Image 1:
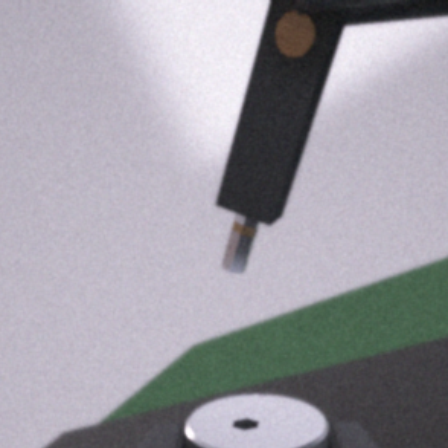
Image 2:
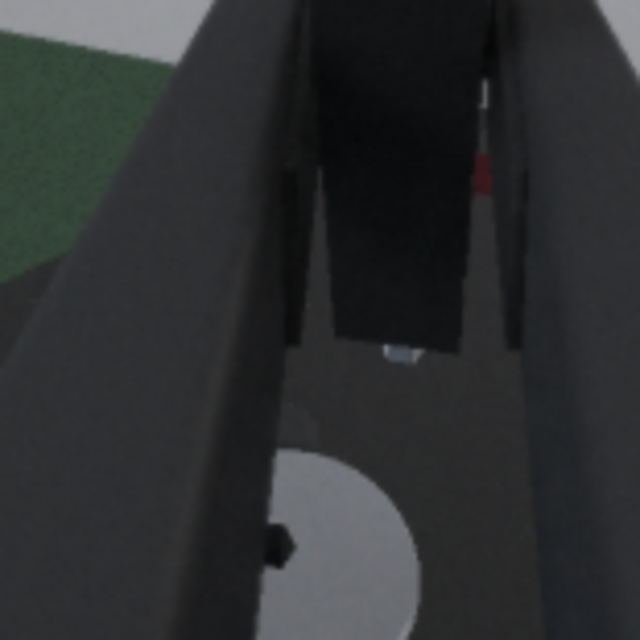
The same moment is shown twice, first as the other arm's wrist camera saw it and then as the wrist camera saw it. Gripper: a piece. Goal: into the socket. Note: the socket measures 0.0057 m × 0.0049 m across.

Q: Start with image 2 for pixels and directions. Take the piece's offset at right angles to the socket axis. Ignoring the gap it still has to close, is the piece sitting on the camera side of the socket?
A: No
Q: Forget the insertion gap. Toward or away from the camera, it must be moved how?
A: Toward the camera
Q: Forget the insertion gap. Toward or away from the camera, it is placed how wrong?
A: Too far away from the camera
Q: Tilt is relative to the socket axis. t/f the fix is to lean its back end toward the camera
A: false
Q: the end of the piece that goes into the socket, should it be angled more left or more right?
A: left
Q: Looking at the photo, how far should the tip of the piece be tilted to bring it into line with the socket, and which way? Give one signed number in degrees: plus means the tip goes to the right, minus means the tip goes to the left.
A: -5°
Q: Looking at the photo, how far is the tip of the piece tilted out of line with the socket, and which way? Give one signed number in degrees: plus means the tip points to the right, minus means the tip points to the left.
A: 5°
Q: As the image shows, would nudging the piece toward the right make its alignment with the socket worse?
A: Yes
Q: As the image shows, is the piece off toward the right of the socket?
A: Yes
